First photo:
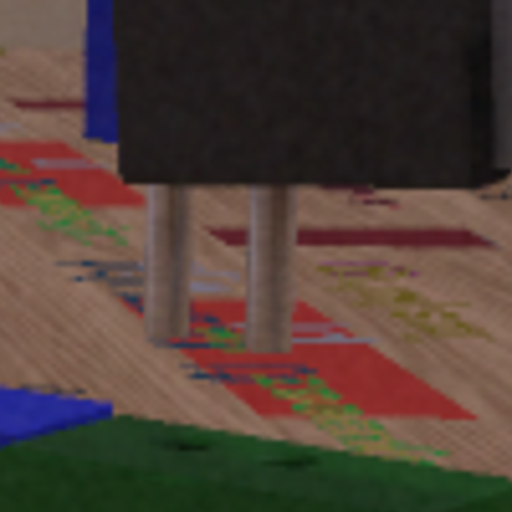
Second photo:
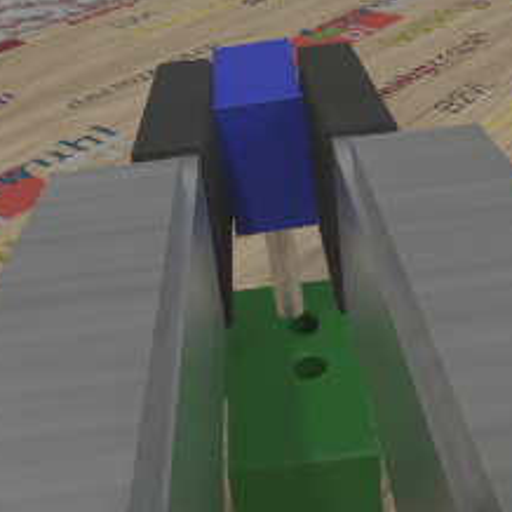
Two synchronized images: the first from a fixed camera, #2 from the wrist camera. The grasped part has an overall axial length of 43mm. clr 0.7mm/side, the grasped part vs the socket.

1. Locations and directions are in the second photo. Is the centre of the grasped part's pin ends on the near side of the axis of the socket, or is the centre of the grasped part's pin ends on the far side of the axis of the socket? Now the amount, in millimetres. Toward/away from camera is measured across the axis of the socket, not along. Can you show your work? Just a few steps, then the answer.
The second photo: tip at (287, 289), socket at (306, 342)
The first photo: tip at (216, 341), socket at (235, 450)
Let g be the gap along the axis, d the offset away from the second photo's camera, and s the offset to the right in the second photo
s ≈ -2.4 mm
In the second photo it looks 9.8 mm out along the axis: 0.75 g + 0.66 d + 0.01 s = 9.8
In the first photo it looks -2.5 mm across the axis (right is positive): -0.86 d + 0.51 s = -2.5
Solving: g = 11.8 mm, d = 1.5 mm
Final answer: Far side, 1.5 mm
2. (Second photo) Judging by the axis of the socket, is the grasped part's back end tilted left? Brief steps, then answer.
Tip at (287, 289)
30 mm back along its center line: (265, 144)
If it were straight, that would be at (272, 143)
The difference has a component of 7.4 px left
At about 6.07 px/mm, that's 7.4 / 6.07 = 1.2 mm
Its back end leans asin(1.2 / 30) = 2° that way, so its tip points right
Final answer: Yes
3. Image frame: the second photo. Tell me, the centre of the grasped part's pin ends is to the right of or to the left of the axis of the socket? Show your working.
Tip at (287, 289), socket at (306, 342)
Gap along the axis ≈ 11.8 mm
Pushed straight in, it lands at (293, 338)
Its miss has a component of 12.8 px left
Scale that way ≈ 5.28 px/mm
Offset = 12.8 / 5.28 = 2.4 mm
Final answer: Left
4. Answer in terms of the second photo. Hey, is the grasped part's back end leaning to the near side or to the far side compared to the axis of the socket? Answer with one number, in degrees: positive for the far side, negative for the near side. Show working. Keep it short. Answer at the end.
If it were straight, the grasped part would be seen about 53° from end-on
It's seen about 53° from end-on
Its back end leans 53 - 53 = 0°
Final answer: 0
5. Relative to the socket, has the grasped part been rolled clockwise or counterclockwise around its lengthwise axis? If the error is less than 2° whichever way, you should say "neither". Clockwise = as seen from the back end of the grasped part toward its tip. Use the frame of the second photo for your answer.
neither
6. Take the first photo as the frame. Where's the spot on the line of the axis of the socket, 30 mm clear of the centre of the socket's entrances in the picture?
(250, 166)
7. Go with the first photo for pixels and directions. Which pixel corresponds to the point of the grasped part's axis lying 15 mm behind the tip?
(220, 199)
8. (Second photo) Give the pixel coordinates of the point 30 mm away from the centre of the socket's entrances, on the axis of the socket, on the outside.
(293, 207)
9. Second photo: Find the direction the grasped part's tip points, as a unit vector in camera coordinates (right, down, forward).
[0.13, 0.87, 0.48]
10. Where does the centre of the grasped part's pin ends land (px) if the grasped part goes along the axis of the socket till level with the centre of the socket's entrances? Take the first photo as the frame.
(210, 452)
